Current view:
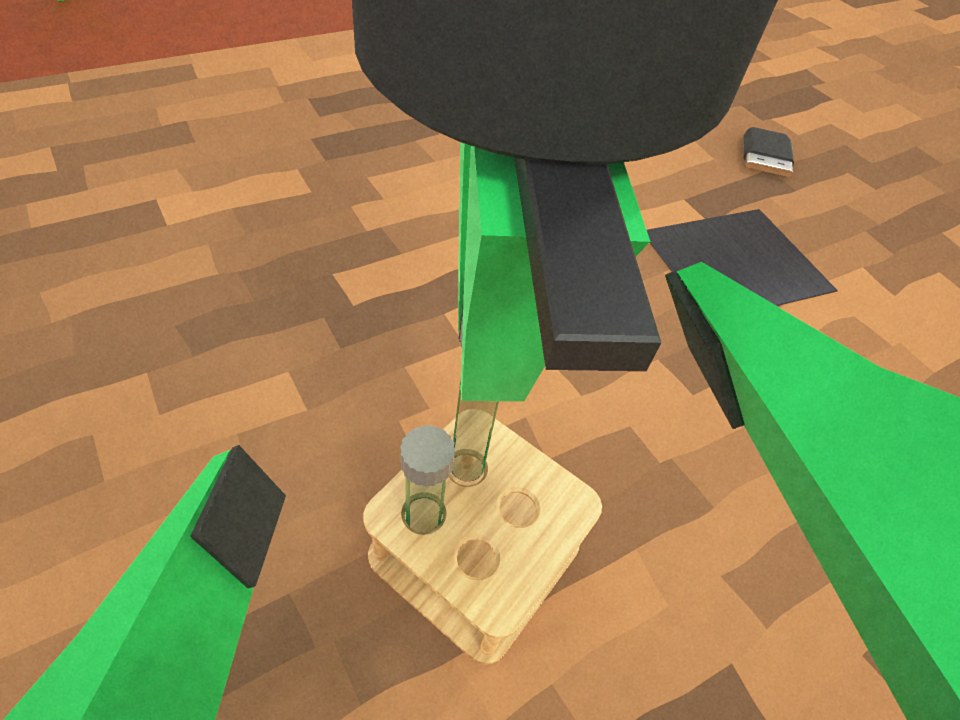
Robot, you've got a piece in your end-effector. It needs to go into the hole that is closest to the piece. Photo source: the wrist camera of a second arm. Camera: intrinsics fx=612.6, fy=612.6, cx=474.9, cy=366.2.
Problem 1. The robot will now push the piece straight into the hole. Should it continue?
Yes. It's lined up and straight, so slide it straight in.

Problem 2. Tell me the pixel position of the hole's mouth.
[466, 467]

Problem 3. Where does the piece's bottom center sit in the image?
[466, 467]

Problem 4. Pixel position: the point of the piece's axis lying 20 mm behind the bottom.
[472, 435]

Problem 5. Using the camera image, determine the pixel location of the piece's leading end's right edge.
[482, 469]

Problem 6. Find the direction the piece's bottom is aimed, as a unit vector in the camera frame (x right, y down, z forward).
[-0.09, 0.61, 0.78]

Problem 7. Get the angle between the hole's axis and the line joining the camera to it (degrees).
28.7

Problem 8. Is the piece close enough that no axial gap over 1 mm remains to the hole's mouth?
yes

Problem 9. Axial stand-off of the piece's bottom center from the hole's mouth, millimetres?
0.2 mm
